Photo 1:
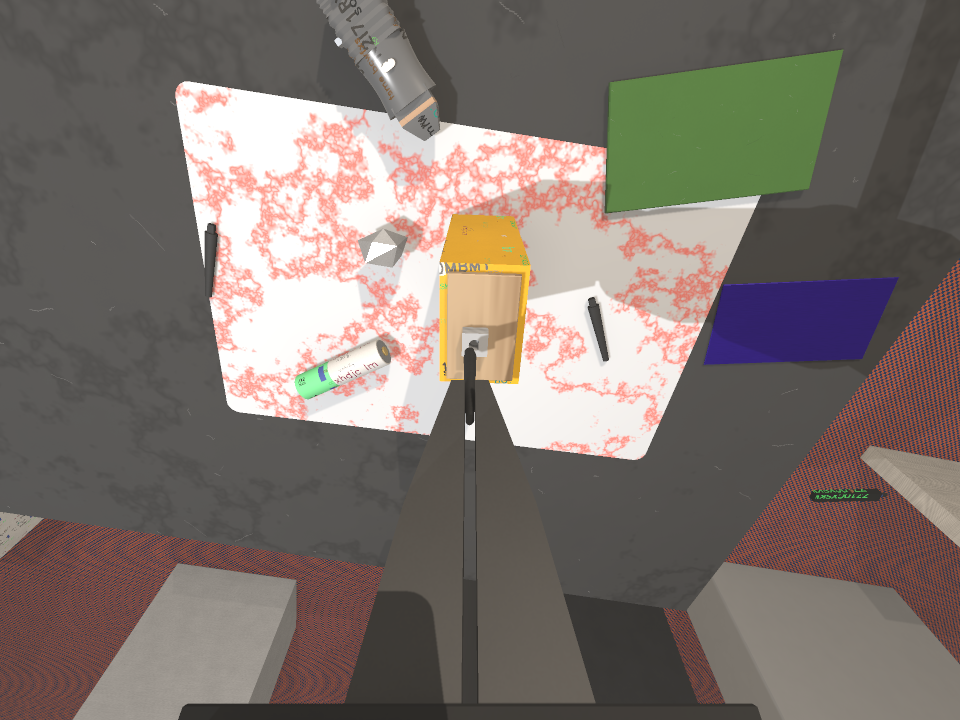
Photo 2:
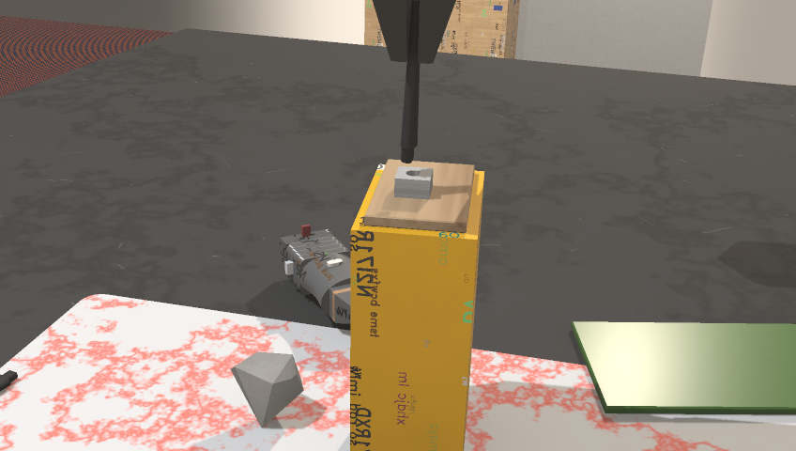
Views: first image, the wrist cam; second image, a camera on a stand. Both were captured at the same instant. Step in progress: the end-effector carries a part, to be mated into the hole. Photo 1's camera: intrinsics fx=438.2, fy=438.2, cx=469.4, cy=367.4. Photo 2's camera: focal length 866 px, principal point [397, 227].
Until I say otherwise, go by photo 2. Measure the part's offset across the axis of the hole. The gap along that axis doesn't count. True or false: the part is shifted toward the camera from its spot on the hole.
True

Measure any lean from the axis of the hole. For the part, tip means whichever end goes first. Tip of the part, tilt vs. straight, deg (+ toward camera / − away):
2°

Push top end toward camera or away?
toward

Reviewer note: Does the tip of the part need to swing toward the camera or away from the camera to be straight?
The tip needs to swing 2° away from the camera.

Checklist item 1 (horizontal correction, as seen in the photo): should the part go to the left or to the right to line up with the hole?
Right
